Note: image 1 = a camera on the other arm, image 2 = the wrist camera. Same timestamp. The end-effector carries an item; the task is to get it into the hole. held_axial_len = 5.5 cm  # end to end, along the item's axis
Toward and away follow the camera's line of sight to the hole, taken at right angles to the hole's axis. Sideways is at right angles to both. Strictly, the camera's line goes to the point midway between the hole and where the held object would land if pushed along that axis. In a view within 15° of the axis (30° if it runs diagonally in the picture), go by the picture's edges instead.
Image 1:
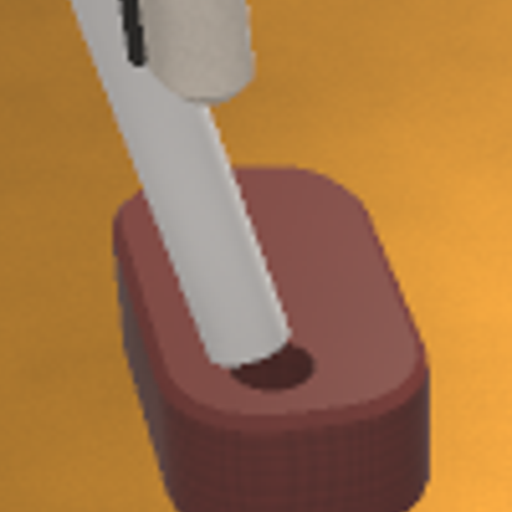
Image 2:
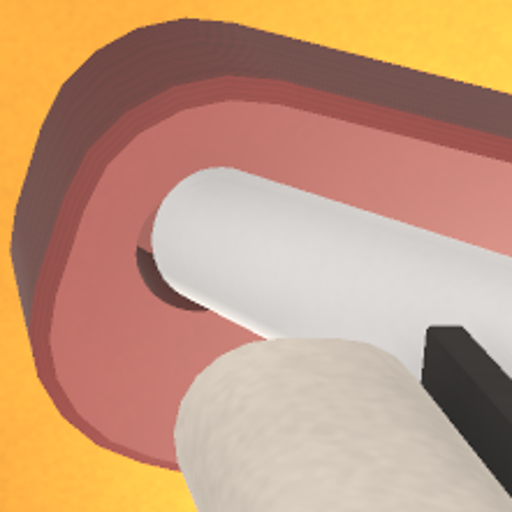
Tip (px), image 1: (248, 343)
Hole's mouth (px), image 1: (272, 366)
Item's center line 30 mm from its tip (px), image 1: (155, 95)
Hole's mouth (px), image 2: (203, 249)
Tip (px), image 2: (216, 235)
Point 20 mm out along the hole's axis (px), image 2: (268, 376)
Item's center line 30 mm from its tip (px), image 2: (467, 339)
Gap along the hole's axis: 4.0 mm
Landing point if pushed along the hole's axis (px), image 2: (204, 214)
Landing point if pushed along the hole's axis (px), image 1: (250, 372)
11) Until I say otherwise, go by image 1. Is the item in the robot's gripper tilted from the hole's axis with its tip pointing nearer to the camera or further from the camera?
Nearer
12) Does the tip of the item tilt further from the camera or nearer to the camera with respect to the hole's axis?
Nearer
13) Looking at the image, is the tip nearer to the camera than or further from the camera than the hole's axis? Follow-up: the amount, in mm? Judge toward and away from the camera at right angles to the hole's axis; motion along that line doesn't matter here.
Nearer, 1.2 mm
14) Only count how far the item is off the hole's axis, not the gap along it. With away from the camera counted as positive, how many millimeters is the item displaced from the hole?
-1.2 mm
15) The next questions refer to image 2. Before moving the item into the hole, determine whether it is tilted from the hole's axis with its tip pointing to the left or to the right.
Left
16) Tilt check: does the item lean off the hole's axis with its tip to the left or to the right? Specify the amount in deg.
Left, 17 deg
